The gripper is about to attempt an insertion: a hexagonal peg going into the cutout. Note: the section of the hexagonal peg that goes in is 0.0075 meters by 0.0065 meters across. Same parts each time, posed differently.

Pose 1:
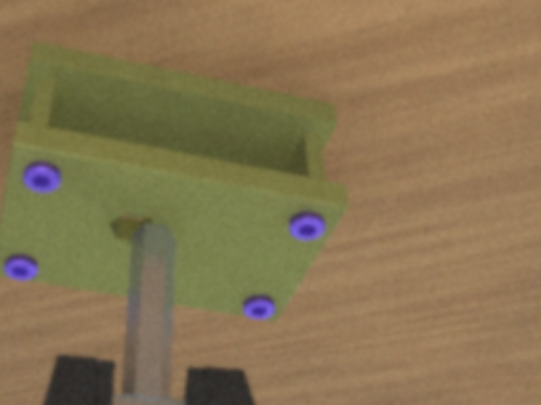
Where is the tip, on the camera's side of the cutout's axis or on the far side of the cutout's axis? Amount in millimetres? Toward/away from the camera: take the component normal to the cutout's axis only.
Far side, 1 mm
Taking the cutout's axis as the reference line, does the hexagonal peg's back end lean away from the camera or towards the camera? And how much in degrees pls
0.0°
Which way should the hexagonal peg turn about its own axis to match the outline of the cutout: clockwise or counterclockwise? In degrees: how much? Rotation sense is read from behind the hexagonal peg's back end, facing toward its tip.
Clockwise, 7.8°

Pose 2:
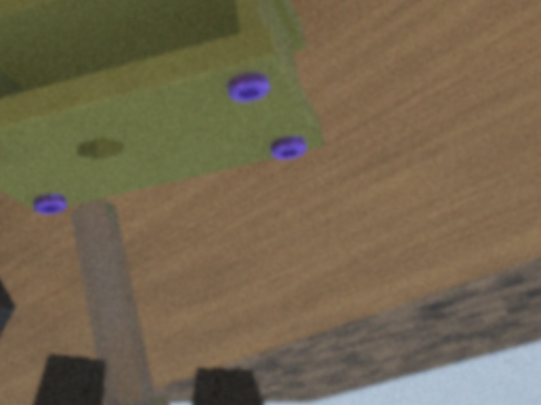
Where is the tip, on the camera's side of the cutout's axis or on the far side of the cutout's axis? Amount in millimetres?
Far side, 3 mm
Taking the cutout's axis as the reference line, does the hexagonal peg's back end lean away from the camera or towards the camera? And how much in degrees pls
Towards, 2.7°
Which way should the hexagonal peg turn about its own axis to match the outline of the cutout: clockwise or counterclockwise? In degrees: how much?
Counterclockwise, 22.6°

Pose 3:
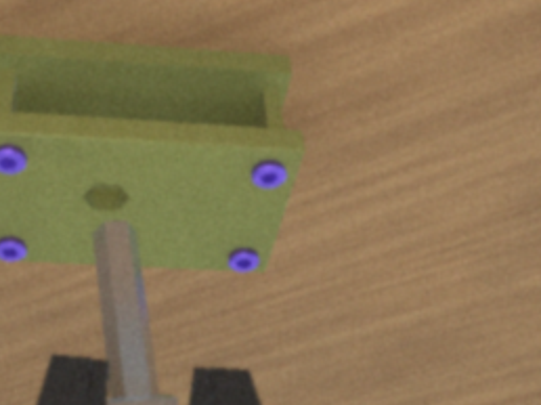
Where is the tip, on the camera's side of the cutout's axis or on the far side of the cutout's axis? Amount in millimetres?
Camera's side, 4 mm
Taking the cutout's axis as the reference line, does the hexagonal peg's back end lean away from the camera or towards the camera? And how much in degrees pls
Away, 1.3°
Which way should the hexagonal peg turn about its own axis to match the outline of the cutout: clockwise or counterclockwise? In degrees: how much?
0.0°

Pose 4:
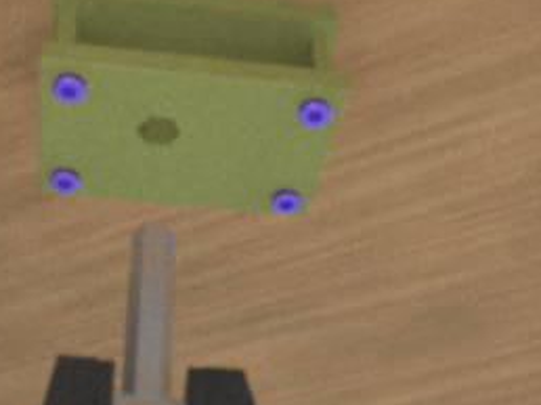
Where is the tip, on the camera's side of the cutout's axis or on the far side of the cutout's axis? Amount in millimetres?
0 mm
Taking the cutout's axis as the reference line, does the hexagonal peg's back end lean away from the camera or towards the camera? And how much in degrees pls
0.0°
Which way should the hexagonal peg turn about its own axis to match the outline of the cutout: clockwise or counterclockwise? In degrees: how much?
0.0°

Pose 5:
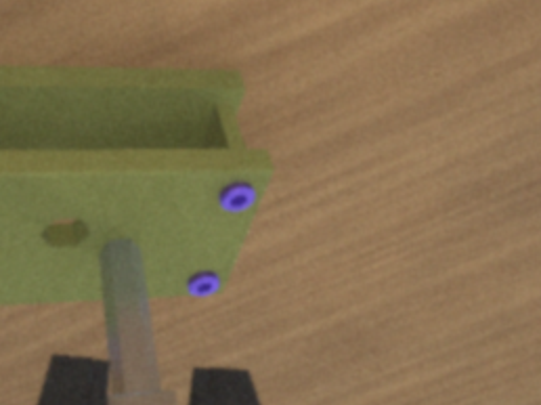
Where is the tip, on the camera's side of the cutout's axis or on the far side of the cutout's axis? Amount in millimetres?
Far side, 7 mm
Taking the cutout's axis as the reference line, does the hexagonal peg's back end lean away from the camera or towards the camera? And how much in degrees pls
Towards, 8.9°
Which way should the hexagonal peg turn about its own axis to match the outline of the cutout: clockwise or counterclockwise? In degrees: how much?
Clockwise, 9.4°

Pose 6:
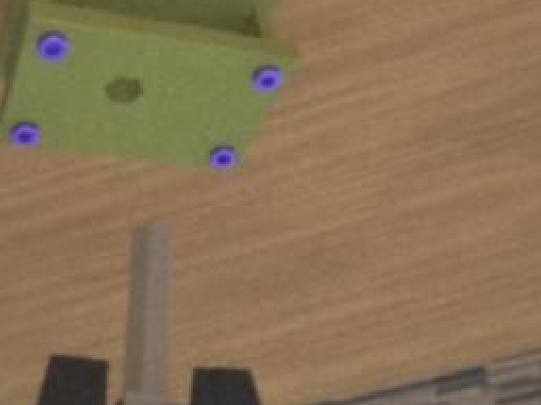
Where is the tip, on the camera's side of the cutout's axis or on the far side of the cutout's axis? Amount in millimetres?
Camera's side, 6 mm
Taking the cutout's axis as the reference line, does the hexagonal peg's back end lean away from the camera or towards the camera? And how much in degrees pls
Towards, 4.0°
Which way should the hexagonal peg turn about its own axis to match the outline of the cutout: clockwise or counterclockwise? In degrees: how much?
Counterclockwise, 5.2°

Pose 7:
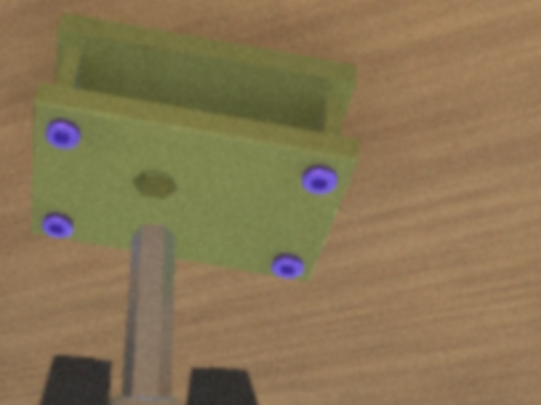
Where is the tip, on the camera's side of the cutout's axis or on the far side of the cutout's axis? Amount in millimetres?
Camera's side, 1 mm
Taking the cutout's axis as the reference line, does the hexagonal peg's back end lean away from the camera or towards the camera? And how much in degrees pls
Away, 0.1°
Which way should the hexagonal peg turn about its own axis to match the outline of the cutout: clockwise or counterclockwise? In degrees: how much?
Clockwise, 7.9°

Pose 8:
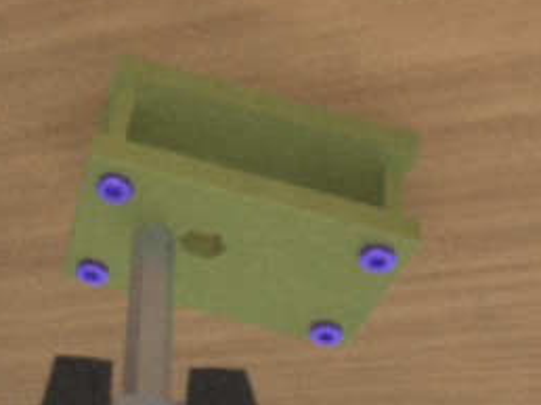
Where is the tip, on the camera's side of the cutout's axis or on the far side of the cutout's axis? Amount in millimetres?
Camera's side, 1 mm
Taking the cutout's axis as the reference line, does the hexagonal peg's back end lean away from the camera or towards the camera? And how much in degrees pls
Towards, 1.5°
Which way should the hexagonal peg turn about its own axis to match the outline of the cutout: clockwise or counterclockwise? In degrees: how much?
Clockwise, 1.8°
